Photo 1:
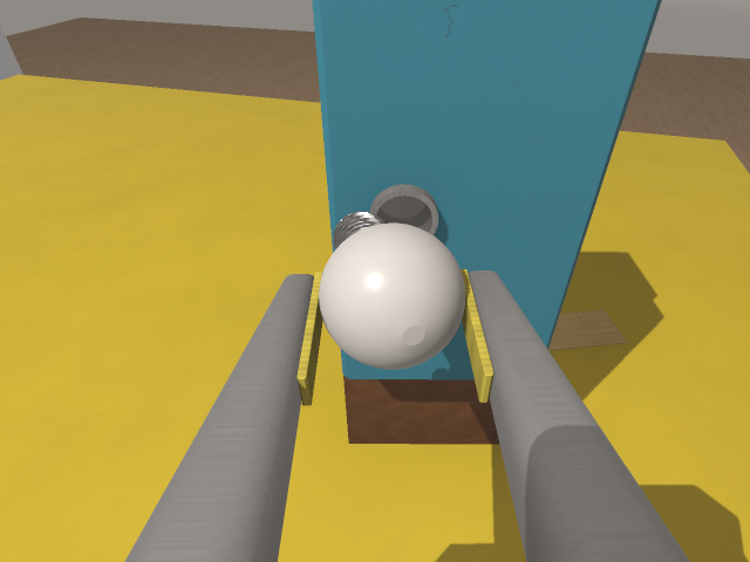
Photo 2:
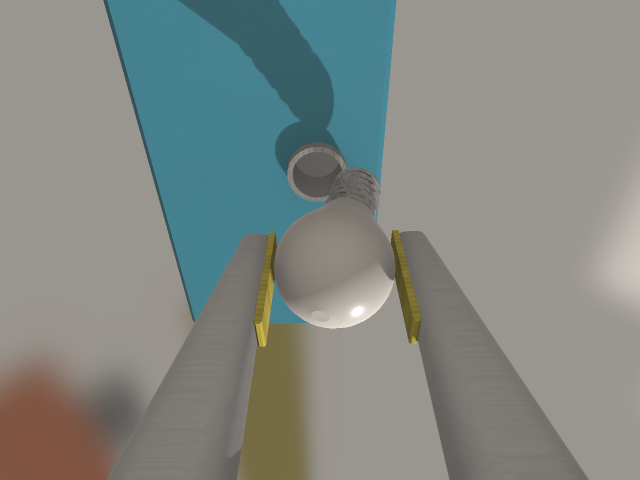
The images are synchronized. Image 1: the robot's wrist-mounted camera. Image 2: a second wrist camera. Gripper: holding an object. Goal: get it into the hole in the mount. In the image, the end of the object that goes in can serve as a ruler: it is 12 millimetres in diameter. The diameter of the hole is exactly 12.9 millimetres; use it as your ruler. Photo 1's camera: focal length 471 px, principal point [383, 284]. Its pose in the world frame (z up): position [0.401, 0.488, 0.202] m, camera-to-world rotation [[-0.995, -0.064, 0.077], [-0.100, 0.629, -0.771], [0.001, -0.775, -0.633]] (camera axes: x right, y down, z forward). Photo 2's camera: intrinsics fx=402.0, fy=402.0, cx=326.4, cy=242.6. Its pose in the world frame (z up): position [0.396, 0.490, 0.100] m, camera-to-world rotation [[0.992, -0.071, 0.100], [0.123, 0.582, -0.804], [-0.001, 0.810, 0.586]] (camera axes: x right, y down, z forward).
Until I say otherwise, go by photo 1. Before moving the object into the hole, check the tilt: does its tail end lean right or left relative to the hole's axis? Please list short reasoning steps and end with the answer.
Leading end at [359, 236]
30 mm back along its center line: [397, 306]
If it were straight, that would be at [351, 336]
The difference has a component of 45.9 px right
At about 6.15 px/mm, that's 45.9 / 6.15 = 7.5 mm
Its tail end leans asin(7.5 / 30) = 14° that way, so its leading end points left
=> Right
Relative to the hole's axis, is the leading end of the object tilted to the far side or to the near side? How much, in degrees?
Far side, 11 degrees
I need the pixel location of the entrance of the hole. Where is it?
[403, 221]
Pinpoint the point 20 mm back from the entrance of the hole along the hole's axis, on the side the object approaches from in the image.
[406, 276]
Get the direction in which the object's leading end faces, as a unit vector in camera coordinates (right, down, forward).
[-0.25, -0.46, 0.85]
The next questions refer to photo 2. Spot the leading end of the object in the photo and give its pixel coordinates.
[357, 186]
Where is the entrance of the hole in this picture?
[317, 175]
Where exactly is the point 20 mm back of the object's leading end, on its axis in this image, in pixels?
[340, 244]
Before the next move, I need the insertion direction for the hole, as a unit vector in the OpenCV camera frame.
[-0.03, -0.59, 0.81]
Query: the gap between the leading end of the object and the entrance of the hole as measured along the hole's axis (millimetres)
6.1 mm
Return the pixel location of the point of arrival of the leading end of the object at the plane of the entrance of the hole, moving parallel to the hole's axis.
[355, 175]
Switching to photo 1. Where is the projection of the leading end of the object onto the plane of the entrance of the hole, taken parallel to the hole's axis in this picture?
[360, 221]
